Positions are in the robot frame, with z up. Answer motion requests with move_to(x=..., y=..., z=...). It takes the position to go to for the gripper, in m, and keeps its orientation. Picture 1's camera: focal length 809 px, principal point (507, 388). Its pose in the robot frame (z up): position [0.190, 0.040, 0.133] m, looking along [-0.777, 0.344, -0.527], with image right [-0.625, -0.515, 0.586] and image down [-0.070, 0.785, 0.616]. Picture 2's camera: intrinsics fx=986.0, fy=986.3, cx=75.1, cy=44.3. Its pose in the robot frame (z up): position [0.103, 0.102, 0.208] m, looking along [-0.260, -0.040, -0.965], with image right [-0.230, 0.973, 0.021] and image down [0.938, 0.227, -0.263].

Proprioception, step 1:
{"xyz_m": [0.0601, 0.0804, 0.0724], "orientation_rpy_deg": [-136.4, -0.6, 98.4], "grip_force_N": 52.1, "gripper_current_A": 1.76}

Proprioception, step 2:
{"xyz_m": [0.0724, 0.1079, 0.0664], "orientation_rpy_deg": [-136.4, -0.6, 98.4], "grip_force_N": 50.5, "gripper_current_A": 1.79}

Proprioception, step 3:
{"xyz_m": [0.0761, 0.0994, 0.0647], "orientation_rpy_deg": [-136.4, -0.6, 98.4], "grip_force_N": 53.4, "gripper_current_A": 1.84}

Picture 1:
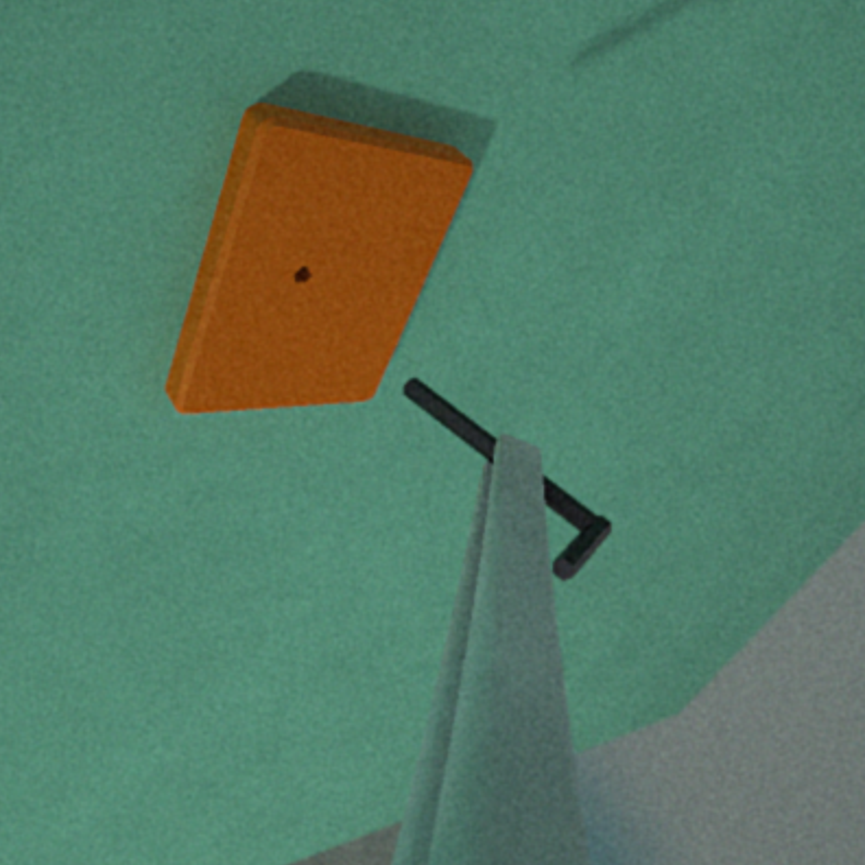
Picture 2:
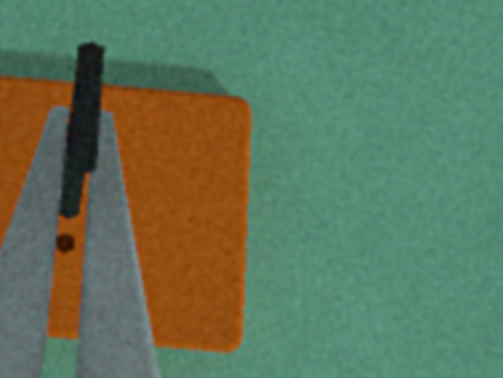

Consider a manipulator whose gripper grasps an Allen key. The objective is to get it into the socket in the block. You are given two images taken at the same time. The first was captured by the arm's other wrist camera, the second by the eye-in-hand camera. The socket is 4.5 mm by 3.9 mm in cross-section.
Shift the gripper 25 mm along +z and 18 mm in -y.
move_to(x=0.0761, y=0.0814, z=0.0897)
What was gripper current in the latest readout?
1.84 A
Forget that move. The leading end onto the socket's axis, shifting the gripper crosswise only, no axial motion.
move_to(x=0.0790, y=0.0998, z=0.0647)
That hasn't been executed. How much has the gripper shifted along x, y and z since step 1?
[0.0160, 0.0190, -0.0077]
